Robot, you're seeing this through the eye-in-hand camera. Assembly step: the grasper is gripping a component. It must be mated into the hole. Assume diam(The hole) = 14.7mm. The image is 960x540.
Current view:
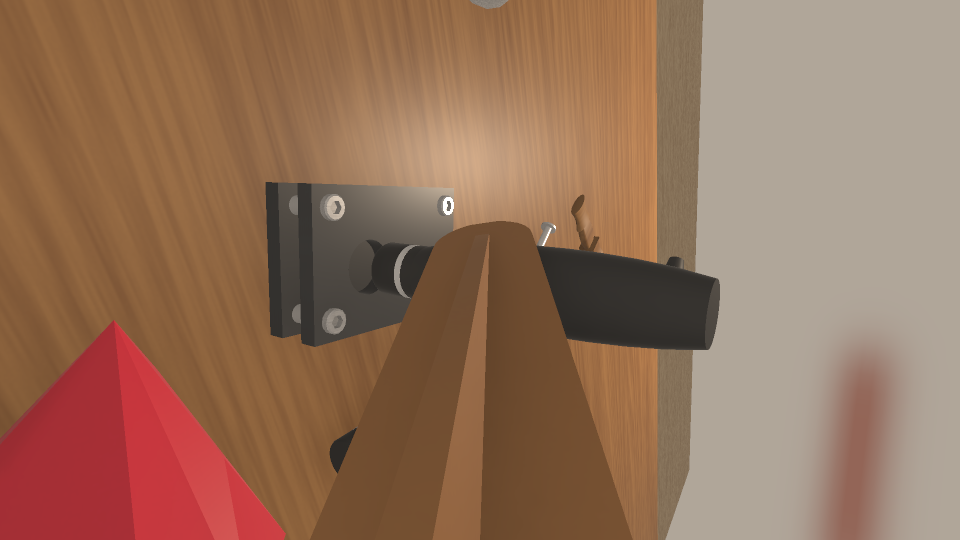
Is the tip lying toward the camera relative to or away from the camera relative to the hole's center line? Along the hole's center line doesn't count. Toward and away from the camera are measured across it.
away
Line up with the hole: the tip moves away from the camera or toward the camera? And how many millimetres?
toward, 0.8 mm
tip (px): [388, 268]
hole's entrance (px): [369, 267]
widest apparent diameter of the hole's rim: 55 px
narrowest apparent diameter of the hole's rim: 39 px
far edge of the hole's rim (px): [388, 269]
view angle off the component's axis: 48°
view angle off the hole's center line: 46°
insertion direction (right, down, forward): [-0.84, -0.11, 0.53]
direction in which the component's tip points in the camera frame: [-0.84, -0.11, 0.53]
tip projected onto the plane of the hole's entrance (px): [371, 265]
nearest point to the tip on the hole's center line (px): [386, 269]
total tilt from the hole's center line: 0°
